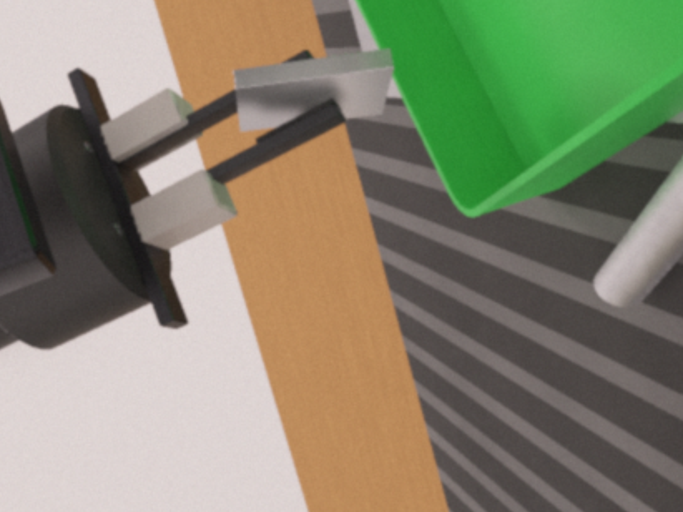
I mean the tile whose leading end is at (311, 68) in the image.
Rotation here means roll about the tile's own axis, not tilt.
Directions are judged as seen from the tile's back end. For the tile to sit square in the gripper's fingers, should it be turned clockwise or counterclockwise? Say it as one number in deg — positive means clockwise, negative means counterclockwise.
16
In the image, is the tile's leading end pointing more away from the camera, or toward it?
Toward
